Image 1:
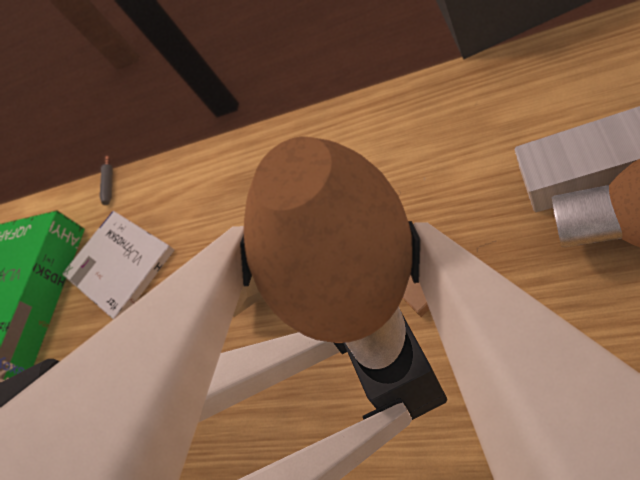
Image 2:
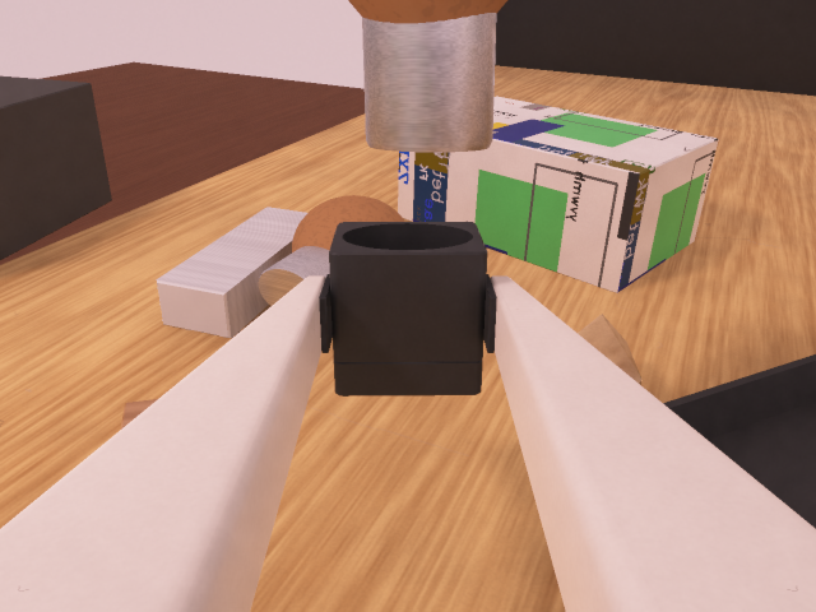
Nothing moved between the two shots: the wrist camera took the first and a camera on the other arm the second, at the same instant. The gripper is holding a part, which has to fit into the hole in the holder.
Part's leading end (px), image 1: (377, 332)
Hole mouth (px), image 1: (382, 347)
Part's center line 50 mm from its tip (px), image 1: (326, 237)
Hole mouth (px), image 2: (407, 235)
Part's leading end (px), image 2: (428, 146)
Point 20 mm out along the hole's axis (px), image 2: (407, 135)
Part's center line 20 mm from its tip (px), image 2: (428, 36)
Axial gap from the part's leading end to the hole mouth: 17.6 mm
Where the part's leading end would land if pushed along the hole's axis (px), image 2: (427, 233)
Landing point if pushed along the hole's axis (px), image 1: (391, 355)

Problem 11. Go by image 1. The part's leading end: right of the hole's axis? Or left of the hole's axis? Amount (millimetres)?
Right, 2.9 mm

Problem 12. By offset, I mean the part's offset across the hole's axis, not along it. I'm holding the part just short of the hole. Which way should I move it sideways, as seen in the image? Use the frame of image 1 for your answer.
Left.

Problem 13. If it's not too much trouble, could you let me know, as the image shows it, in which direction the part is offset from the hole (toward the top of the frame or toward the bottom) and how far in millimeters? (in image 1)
Toward the bottom of the frame, 3.3 mm

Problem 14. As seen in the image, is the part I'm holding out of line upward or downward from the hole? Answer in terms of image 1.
downward

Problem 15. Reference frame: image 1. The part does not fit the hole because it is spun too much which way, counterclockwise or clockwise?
clockwise

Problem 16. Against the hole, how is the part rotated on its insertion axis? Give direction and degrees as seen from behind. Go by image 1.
Clockwise 20°

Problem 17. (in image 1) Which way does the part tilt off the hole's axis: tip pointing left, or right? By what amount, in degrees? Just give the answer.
Left, 2°

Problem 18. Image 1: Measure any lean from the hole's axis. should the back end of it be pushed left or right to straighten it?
left

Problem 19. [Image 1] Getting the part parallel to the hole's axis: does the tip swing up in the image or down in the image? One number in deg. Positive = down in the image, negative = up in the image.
-1

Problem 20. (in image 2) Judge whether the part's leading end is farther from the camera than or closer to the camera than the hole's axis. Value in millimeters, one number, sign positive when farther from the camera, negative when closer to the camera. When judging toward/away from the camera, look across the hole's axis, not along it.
1.7

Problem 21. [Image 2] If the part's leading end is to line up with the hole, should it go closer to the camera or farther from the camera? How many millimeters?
Closer, 1.7 mm
